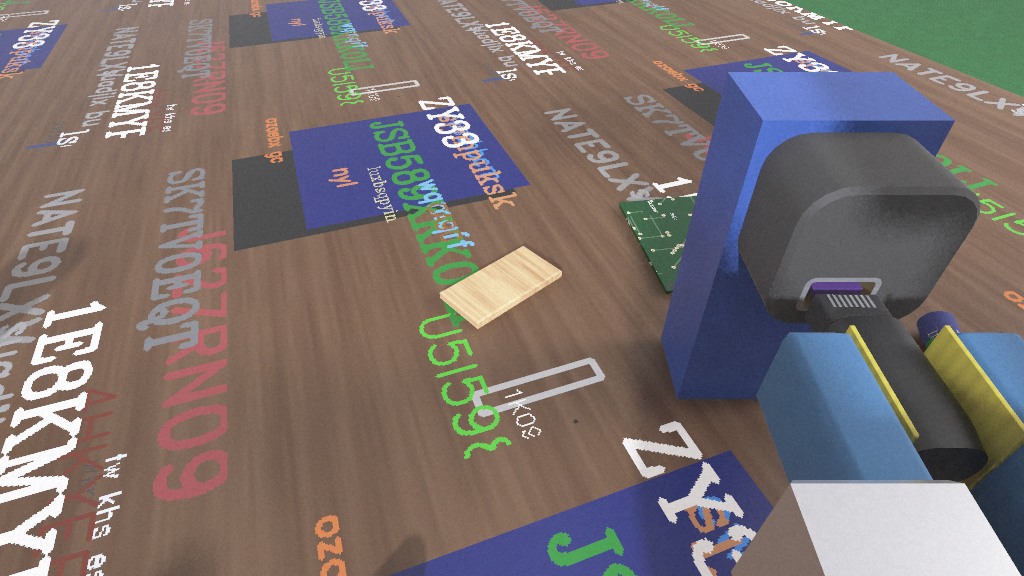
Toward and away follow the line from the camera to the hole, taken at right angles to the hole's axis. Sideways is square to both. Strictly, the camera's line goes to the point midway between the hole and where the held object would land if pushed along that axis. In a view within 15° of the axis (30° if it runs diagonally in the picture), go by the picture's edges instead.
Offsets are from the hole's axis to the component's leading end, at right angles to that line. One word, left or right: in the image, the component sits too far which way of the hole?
left
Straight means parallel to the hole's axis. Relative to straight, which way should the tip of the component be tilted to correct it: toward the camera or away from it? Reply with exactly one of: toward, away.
toward
